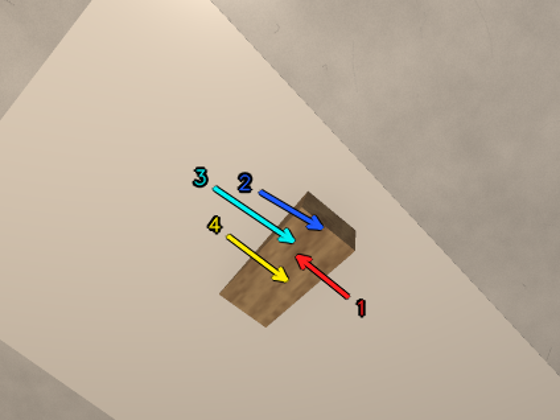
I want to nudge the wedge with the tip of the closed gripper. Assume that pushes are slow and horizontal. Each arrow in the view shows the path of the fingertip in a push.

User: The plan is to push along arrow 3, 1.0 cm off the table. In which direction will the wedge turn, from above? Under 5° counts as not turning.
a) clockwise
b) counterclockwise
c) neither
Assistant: a
